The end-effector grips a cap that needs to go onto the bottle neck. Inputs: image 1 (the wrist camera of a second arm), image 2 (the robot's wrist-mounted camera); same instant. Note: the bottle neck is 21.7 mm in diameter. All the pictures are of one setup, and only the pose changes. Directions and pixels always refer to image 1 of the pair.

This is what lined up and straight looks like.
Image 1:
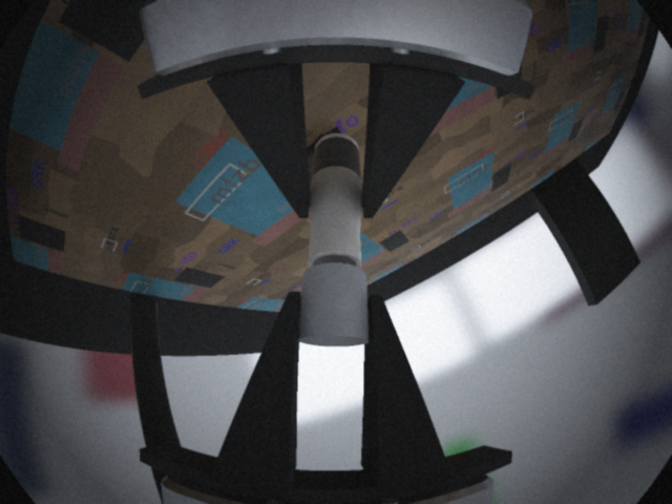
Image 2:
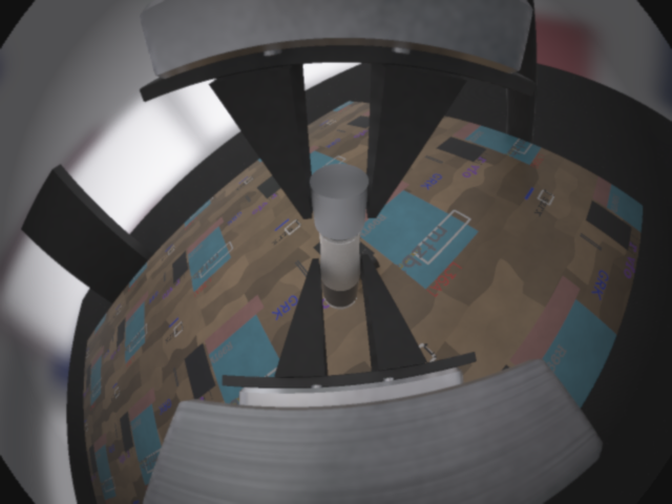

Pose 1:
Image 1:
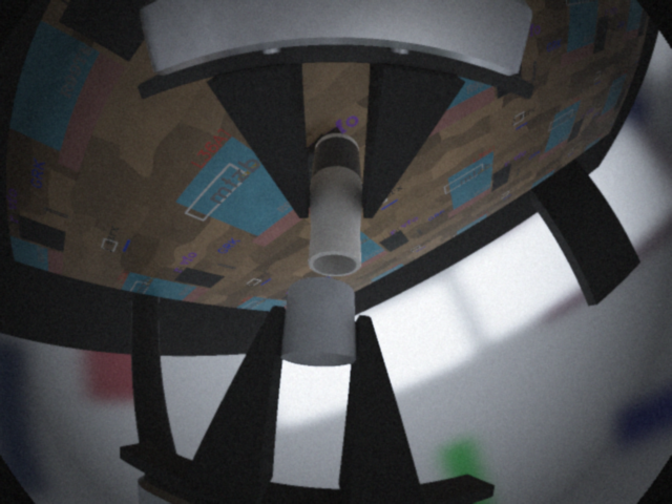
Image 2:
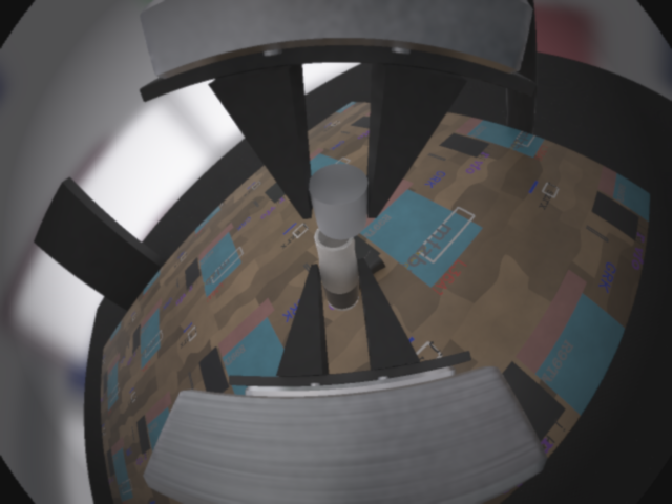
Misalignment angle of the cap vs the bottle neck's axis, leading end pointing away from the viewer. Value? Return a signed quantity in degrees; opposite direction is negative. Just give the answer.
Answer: 6.7
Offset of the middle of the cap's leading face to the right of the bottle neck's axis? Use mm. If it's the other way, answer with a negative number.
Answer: -5
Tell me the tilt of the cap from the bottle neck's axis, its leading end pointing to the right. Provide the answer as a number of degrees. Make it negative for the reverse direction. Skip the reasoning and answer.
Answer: -0.1
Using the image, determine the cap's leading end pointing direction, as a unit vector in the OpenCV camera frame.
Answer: [0.01, -0.80, 0.60]

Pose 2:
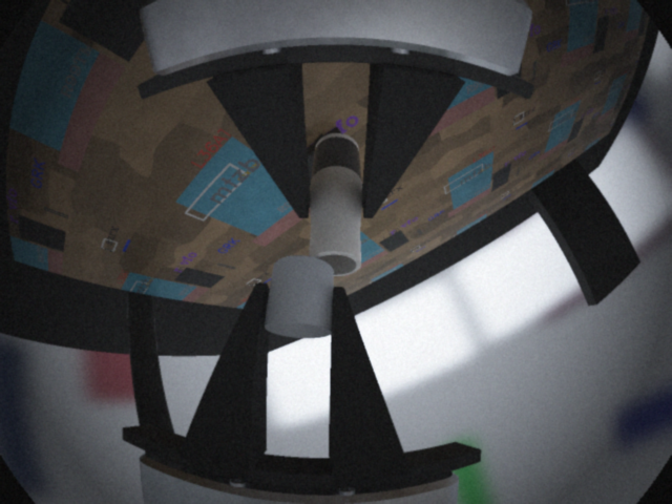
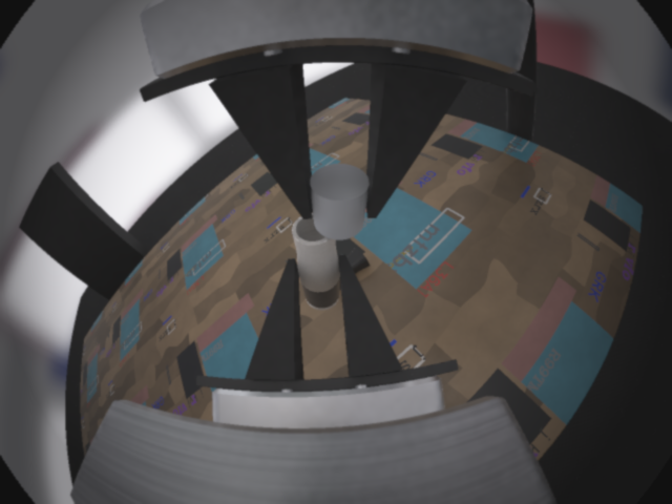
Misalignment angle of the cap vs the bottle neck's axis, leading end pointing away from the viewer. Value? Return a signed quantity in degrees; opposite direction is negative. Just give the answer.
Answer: 1.5
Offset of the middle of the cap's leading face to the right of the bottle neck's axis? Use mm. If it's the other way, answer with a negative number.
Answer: -13
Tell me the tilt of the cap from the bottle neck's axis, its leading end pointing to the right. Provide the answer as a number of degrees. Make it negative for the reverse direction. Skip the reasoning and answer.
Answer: 0.9
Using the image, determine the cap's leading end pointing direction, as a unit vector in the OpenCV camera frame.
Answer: [0.03, -0.85, 0.53]
